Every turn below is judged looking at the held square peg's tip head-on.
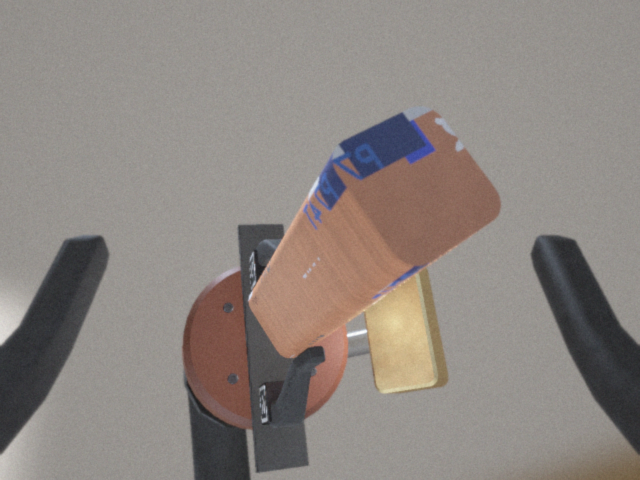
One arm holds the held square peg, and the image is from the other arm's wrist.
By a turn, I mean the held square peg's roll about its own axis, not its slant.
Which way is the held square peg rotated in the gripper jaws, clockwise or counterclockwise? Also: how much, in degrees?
28 deg counterclockwise

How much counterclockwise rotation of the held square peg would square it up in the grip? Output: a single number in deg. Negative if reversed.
-28
